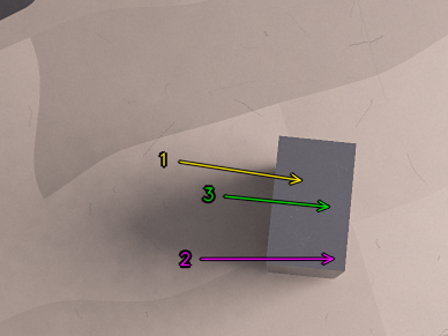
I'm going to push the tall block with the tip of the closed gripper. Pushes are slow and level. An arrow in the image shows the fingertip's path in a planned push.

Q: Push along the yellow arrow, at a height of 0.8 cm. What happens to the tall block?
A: It slides, and turns clockwise by about 30° (seen from above).
